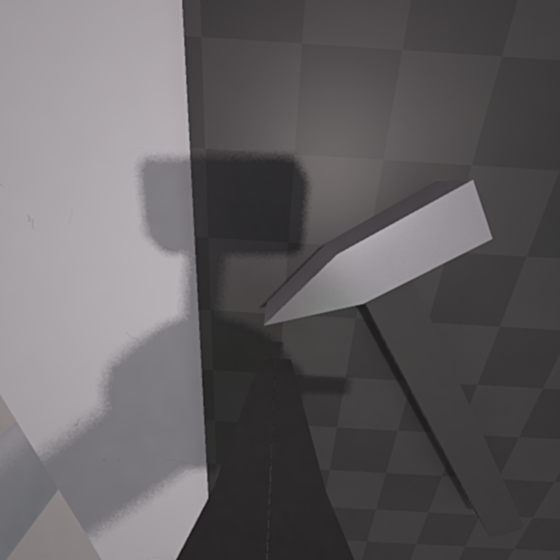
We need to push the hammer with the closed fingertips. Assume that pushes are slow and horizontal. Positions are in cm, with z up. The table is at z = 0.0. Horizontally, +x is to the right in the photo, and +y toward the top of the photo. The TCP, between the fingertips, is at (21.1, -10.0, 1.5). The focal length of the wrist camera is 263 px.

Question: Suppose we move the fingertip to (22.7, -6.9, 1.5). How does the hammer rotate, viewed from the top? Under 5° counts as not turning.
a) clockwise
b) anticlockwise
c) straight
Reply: a
